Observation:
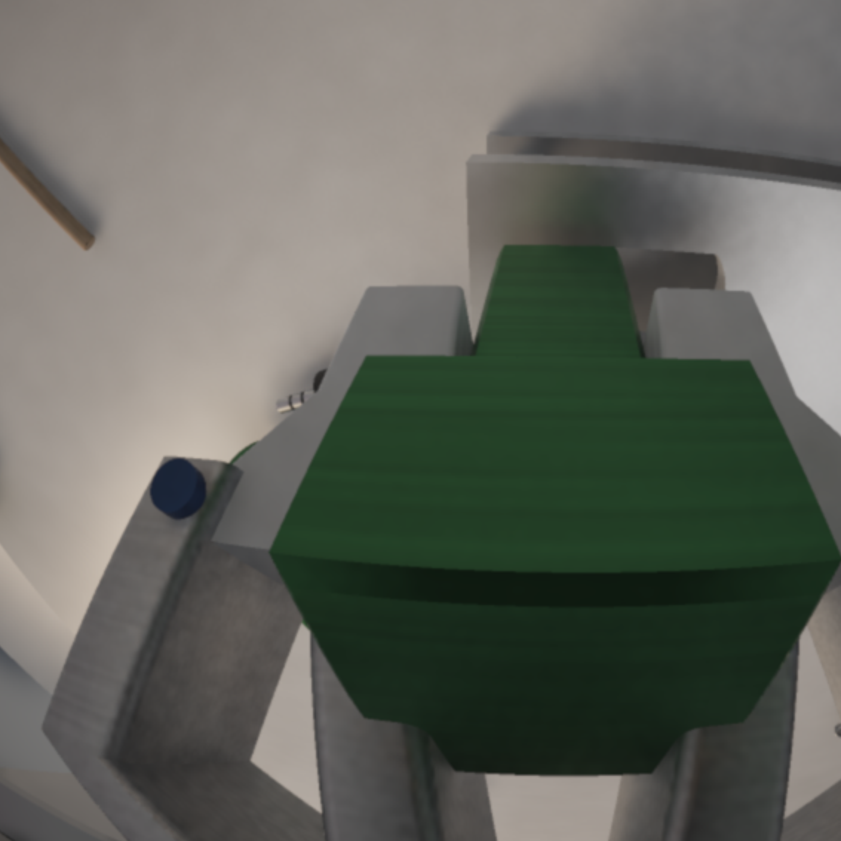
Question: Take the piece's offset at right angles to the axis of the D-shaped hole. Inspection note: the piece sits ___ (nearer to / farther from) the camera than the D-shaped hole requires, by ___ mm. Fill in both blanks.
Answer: Nearer to, 6.2 mm
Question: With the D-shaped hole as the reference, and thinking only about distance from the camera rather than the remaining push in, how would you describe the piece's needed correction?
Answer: Further from the camera
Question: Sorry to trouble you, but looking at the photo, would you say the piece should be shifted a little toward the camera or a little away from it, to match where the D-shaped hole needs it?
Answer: away
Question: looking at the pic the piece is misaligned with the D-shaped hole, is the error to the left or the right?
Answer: to the left
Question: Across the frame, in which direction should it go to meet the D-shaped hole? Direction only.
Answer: right
